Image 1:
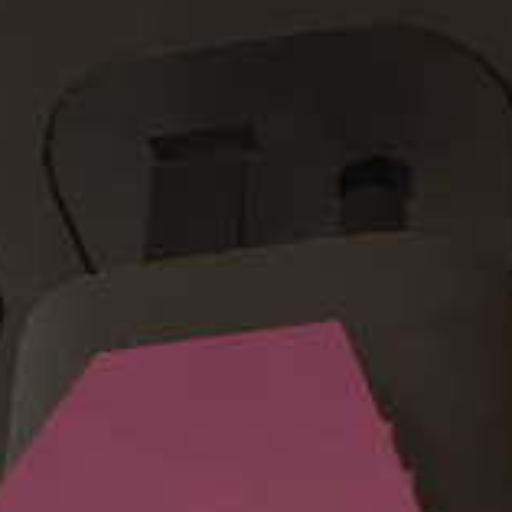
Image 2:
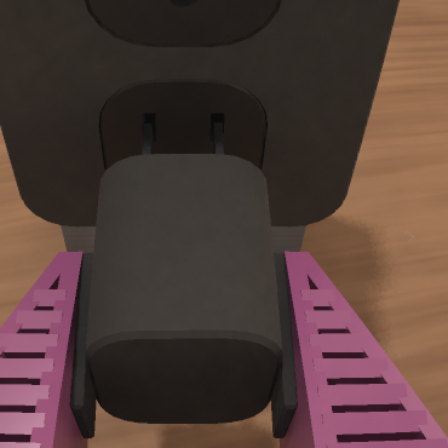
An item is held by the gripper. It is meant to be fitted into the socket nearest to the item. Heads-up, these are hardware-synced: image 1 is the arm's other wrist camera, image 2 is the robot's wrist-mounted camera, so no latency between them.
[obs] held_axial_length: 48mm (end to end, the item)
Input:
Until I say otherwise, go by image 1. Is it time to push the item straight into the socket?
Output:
Yes. It's lined up and straight, so slide it straight in.
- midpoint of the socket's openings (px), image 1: [294, 196]
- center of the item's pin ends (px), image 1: [290, 216]
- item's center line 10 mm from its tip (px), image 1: [289, 323]
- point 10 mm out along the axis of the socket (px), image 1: [292, 301]
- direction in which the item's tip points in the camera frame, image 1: [0.01, -0.86, 0.50]
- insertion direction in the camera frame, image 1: [0.01, -0.87, 0.50]
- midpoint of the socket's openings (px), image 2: [183, 146]
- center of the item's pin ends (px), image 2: [183, 153]
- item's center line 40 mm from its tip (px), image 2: [183, 339]
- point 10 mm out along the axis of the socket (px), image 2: [183, 185]
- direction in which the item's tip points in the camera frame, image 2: [0.00, -0.86, 0.51]
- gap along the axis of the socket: 2.0 mm
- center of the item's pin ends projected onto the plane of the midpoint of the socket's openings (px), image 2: [183, 145]
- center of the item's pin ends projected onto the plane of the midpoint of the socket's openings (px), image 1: [291, 196]
